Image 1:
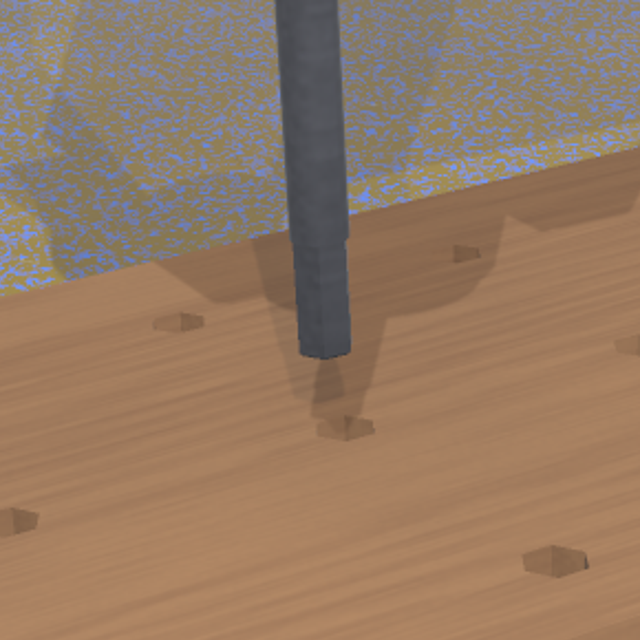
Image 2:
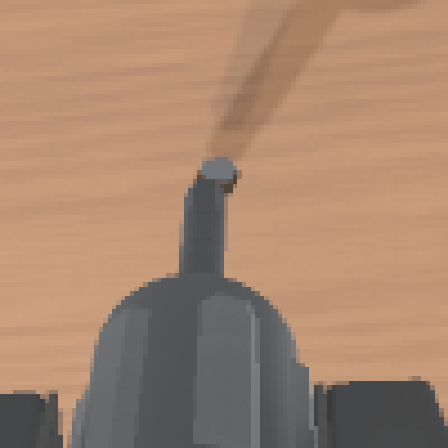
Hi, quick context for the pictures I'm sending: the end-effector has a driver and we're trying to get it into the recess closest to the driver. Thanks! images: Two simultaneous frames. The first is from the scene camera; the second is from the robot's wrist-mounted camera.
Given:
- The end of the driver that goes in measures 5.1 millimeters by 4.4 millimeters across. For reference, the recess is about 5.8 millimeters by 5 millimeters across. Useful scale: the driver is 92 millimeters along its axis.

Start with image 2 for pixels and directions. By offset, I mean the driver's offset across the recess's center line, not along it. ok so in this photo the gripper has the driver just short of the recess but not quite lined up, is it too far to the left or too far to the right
too far to the left
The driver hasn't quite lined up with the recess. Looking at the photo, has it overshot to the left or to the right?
It has overshot to the left.
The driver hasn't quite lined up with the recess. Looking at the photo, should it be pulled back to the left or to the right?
It should be pulled back to the right.
